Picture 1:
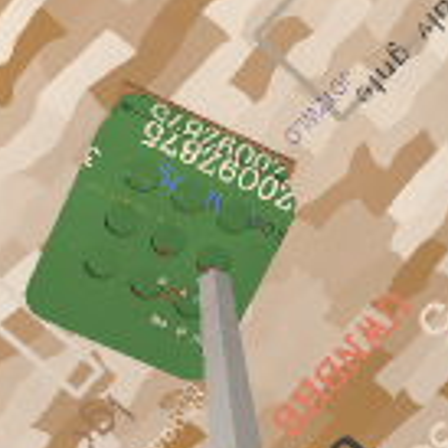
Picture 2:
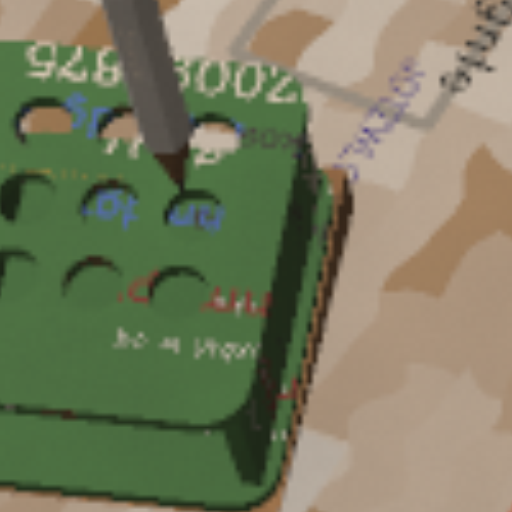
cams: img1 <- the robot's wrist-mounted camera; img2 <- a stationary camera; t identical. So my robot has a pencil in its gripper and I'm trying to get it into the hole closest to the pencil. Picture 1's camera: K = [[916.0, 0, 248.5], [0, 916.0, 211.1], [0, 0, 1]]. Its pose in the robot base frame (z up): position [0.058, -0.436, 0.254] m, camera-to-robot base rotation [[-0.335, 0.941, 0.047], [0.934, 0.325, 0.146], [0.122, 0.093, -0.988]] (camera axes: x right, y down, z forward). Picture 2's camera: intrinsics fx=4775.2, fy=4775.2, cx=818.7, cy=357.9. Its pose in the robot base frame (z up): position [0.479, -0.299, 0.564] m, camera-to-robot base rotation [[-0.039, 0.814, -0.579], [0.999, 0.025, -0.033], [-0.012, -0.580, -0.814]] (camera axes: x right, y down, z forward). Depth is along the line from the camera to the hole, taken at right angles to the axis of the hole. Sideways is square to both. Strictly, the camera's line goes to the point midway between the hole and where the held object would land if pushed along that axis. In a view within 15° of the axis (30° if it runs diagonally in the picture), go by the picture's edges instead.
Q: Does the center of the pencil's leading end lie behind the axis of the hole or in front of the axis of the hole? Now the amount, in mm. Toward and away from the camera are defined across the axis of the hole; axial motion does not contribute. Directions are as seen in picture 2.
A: Behind, 0.8 mm

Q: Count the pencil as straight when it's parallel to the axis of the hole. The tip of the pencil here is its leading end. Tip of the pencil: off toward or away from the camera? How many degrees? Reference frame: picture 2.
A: Toward, 3.3°

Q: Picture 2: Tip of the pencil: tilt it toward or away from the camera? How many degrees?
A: Away, 3.3°

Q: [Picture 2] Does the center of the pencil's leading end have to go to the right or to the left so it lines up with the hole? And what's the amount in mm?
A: Right, 0.3 mm

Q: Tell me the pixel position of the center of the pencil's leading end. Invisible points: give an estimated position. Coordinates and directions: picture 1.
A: [212, 267]

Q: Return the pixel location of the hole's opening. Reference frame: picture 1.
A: [213, 261]

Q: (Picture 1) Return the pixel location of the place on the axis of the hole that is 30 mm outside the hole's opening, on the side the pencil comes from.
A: [213, 306]

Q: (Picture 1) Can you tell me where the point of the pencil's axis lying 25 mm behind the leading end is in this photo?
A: [216, 299]

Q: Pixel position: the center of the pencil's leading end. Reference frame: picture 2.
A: [181, 188]

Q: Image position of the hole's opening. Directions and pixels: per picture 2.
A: [193, 215]

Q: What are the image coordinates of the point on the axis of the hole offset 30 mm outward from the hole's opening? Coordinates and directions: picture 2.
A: [158, 115]

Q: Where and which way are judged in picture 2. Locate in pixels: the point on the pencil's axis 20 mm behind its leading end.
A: [160, 112]

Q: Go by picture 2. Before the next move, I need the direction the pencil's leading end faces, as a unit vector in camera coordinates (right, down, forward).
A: [0.03, 0.48, 0.88]

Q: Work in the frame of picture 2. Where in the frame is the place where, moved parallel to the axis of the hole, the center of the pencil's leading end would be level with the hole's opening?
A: [189, 211]

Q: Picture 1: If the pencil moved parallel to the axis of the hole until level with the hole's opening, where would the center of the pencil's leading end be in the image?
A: [212, 257]
